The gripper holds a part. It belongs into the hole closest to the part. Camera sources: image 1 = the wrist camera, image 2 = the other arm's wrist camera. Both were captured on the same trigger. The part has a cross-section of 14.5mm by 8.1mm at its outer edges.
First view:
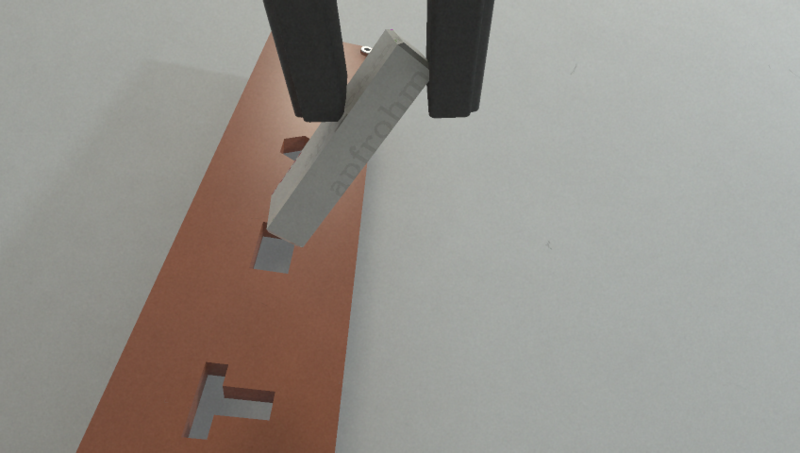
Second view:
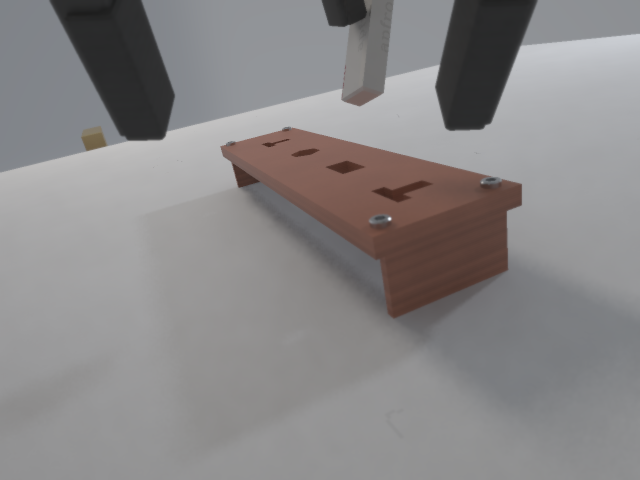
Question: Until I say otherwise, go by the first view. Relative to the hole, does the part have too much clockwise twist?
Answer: No.
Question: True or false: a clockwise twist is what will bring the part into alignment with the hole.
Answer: True
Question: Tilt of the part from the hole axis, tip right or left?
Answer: Left
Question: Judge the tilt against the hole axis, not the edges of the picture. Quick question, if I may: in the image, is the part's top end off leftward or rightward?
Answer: It is off 29° rightward.
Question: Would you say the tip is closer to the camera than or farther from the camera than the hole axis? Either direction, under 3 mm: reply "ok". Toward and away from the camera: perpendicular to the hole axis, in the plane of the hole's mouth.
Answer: Closer
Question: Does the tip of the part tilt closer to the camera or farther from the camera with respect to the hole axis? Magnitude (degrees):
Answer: Closer, 16 deg
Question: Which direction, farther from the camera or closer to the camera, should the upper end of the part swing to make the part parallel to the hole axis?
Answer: Closer
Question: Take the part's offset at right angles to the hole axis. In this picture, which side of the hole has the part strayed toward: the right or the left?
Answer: It has strayed toward the right.
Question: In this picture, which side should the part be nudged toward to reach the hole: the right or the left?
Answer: It should be nudged toward the left.
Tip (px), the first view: [284, 222]
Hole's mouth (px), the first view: [275, 246]
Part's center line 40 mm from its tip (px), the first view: [399, 62]
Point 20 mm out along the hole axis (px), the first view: [276, 192]
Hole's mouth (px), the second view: [344, 167]
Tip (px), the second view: [361, 98]
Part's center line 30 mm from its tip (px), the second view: [370, 13]
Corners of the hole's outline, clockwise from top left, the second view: [324, 167], [346, 160], [366, 167], [342, 174]
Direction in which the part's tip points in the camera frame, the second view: [-0.11, 0.99, -0.07]
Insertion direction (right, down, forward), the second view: [0.18, 0.90, 0.39]
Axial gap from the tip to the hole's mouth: 24.8 mm
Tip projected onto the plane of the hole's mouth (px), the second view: [371, 169]
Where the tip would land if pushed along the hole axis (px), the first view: [281, 290]
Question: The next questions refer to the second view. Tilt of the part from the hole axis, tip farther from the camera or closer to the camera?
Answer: Closer
